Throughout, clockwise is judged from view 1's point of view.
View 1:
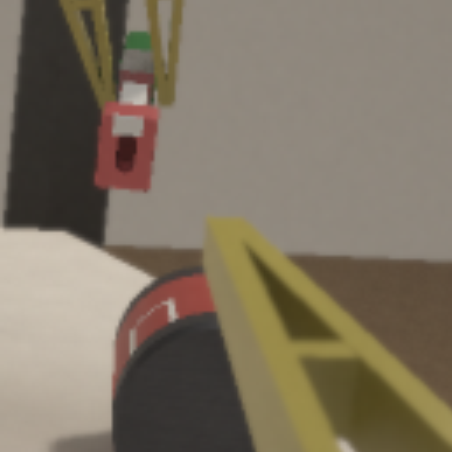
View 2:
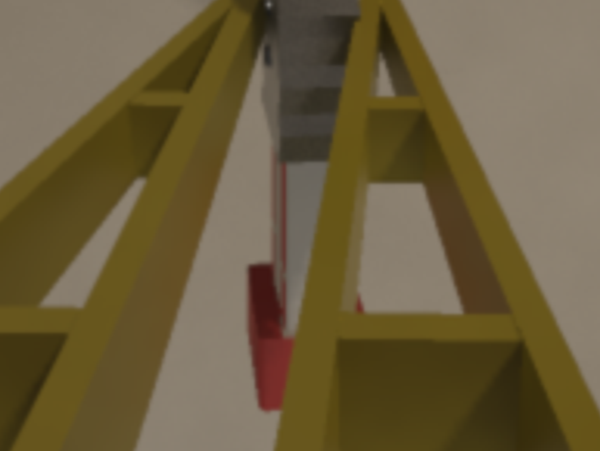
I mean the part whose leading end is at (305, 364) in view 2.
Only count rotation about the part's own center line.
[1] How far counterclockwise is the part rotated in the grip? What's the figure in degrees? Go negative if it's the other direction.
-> -13
